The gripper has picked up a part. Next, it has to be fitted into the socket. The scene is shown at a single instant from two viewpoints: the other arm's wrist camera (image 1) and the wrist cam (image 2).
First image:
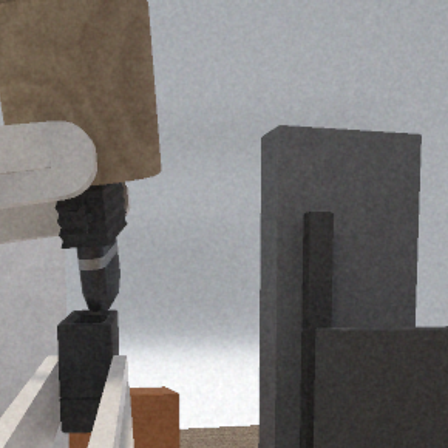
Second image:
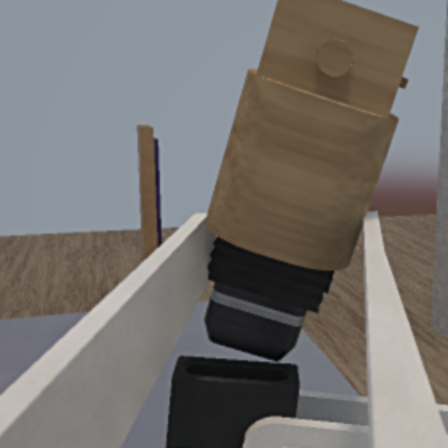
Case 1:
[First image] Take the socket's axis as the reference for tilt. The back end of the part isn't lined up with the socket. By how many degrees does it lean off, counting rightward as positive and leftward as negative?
-5°
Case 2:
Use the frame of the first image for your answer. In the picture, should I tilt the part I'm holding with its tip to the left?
Yes
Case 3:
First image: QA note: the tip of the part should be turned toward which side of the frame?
Left
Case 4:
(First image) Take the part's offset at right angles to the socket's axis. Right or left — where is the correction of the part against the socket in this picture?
Left
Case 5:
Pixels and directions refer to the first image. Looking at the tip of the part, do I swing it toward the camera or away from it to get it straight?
Toward
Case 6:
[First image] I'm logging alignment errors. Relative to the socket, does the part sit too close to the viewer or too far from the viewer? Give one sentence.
It sits too close to the viewer.
